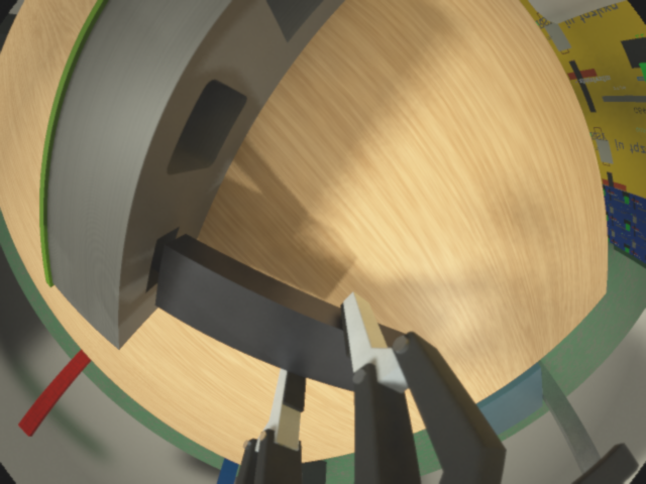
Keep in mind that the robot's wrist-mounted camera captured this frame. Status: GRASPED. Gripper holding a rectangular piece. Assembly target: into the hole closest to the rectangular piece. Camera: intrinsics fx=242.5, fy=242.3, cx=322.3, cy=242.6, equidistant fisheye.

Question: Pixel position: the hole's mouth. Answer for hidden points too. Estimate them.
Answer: (161, 260)
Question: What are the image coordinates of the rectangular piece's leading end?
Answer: (169, 269)
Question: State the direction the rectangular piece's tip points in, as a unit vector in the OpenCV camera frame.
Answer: [-0.89, -0.43, -0.12]
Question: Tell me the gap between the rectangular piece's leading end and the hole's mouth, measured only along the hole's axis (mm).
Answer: 6.6
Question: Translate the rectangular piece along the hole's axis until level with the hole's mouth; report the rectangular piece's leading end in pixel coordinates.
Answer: (158, 262)
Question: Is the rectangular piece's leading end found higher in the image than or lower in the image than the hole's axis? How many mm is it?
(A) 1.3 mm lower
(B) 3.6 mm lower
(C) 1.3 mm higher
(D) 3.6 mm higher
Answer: A
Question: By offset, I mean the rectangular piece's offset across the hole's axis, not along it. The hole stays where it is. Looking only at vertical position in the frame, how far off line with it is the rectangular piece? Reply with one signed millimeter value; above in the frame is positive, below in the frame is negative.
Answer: -1.3 mm
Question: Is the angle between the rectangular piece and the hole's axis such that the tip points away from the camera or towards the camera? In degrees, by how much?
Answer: 5° away
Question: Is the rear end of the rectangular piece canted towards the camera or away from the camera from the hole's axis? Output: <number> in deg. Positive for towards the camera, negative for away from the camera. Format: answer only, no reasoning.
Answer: 5
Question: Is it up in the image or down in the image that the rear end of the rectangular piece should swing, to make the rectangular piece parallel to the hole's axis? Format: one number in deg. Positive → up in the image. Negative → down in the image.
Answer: -5
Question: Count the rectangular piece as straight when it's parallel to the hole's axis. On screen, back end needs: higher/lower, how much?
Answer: Lower, 5°
